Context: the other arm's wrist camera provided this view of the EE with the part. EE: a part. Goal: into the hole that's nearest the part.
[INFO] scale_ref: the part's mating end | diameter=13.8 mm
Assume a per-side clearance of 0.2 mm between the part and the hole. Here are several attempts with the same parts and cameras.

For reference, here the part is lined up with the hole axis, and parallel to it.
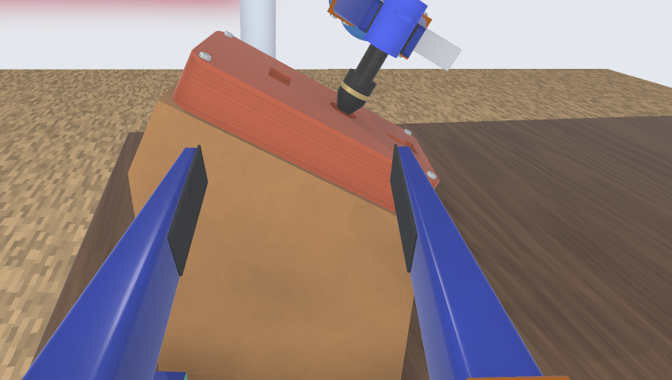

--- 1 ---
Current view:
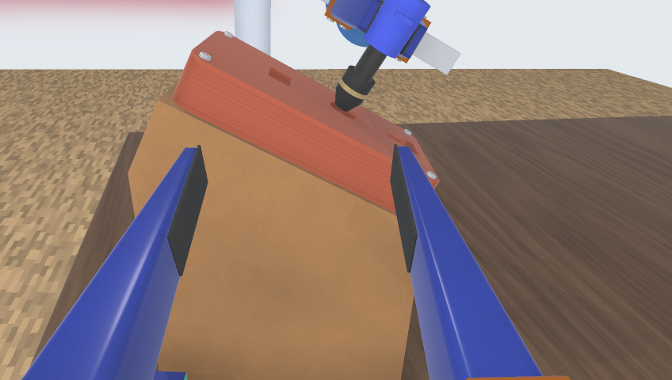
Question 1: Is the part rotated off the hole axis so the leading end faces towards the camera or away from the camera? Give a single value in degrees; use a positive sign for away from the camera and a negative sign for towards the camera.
7
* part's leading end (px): (341, 106)
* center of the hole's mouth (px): (343, 110)
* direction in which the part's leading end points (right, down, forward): [-0.51, 0.72, 0.47]

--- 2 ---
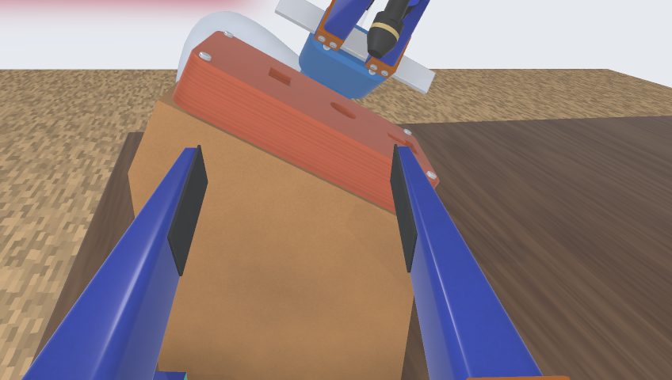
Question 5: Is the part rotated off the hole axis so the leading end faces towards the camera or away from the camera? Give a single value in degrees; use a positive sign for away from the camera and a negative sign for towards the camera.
-29
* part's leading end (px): (374, 53)
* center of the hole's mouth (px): (343, 110)
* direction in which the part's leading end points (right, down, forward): [-0.41, 0.90, -0.12]

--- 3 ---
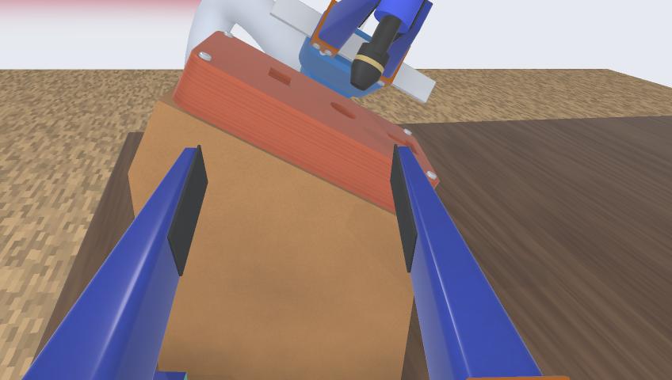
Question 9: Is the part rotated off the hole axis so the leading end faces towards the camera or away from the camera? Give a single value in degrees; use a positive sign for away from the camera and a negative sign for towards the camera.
-22
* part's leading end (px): (357, 86)
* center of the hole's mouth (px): (343, 110)
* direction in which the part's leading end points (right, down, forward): [-0.46, 0.89, -0.01]

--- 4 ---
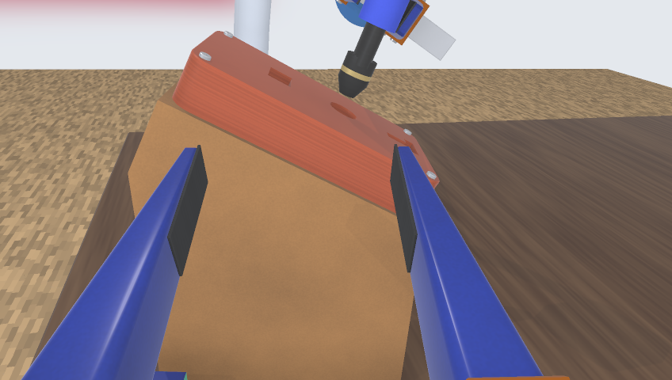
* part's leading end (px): (346, 94)
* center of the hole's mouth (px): (343, 110)
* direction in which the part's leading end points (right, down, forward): [-0.39, 0.84, 0.38]

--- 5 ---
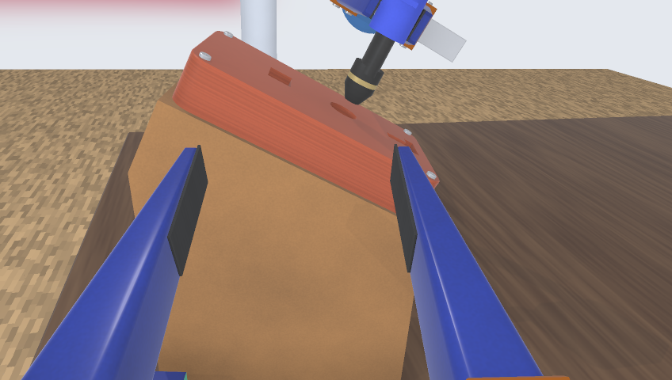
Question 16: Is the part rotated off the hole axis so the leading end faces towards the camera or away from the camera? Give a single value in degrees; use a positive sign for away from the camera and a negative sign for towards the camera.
2
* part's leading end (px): (351, 100)
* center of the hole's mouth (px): (343, 110)
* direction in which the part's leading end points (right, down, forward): [-0.45, 0.80, 0.39]
